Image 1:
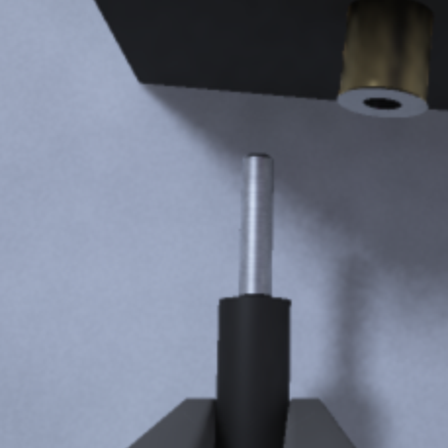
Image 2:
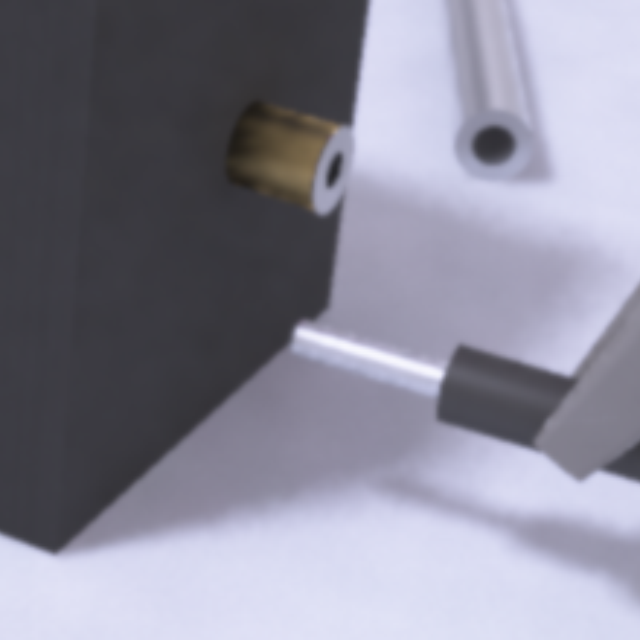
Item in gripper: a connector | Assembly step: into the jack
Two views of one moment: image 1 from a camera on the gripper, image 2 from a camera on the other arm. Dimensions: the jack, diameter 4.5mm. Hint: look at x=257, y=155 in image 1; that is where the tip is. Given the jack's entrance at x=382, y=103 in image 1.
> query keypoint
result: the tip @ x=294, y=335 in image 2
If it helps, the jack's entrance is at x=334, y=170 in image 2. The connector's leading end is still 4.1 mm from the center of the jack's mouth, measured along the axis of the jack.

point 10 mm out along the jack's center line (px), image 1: x=374, y=188
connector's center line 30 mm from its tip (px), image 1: x=252, y=402
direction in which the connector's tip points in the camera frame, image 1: [0.00, -0.97, 0.25]
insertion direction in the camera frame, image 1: [0.09, -0.96, 0.27]
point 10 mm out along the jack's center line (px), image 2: x=414, y=195
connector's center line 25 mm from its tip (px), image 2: x=511, y=401
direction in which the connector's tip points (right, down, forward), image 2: [-0.95, -0.27, 0.18]
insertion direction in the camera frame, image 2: [-0.92, -0.28, 0.27]
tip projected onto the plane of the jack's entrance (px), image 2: x=261, y=324
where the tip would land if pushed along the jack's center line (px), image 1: x=261, y=124
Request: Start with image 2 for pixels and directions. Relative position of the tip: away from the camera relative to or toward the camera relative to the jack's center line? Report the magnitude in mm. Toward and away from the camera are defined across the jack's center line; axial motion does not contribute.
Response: toward, 6.5 mm
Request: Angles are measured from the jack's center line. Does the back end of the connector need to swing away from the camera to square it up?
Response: No
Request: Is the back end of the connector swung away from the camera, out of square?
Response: Yes
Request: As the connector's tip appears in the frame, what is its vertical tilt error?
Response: Tip tilted down
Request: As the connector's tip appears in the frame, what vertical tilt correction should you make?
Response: Tip tilted up
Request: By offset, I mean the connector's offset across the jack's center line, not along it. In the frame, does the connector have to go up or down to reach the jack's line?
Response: It has to go up in the frame.
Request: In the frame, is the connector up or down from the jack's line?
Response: It's down from the line in the frame.
